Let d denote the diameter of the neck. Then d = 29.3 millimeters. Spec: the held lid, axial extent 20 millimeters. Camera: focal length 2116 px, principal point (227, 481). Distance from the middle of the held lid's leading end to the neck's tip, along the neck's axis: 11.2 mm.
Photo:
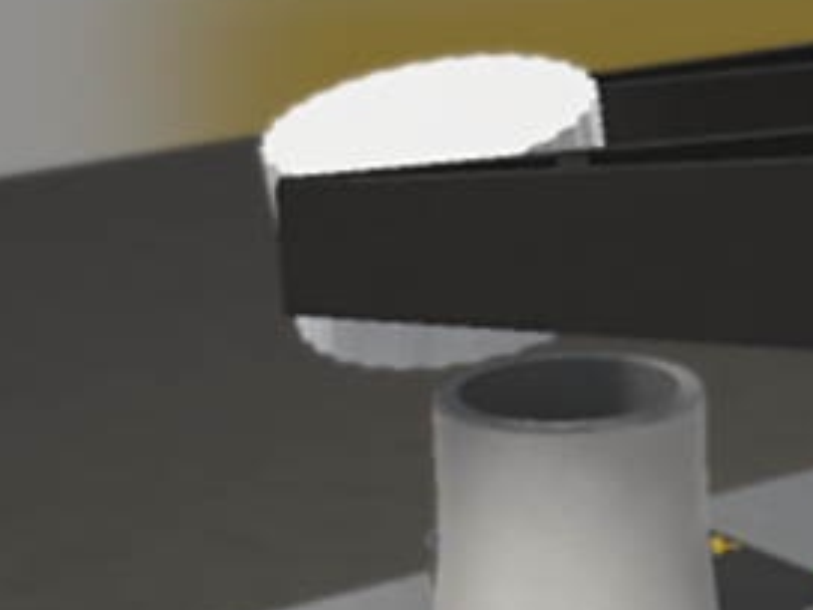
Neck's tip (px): (567, 388)
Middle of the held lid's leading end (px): (456, 293)
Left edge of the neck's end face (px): (437, 393)
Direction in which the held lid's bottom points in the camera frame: [0.20, 0.86, 0.47]
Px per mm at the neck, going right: 9.3
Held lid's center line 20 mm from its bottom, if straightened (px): (447, 107)
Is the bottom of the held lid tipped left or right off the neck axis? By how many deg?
Right, 6 degrees
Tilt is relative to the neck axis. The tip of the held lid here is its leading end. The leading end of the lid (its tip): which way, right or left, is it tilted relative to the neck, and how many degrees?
Right, 6°
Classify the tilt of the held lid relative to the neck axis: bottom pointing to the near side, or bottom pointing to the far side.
Far side
